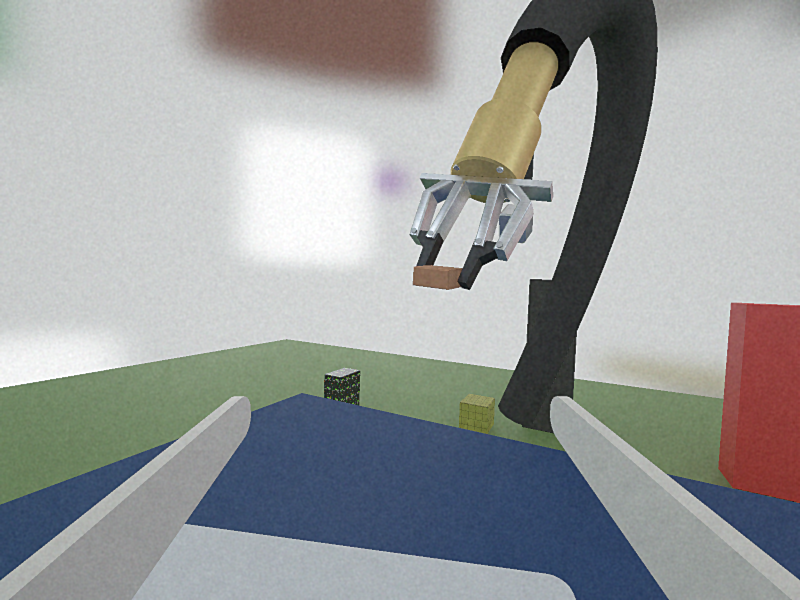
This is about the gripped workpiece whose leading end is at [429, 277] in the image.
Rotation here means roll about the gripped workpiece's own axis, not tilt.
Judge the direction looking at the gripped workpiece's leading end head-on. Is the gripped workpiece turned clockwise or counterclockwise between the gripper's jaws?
counterclockwise

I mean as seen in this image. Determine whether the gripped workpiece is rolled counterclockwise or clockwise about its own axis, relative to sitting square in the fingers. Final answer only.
counterclockwise

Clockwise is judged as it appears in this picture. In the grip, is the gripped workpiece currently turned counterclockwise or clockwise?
counterclockwise
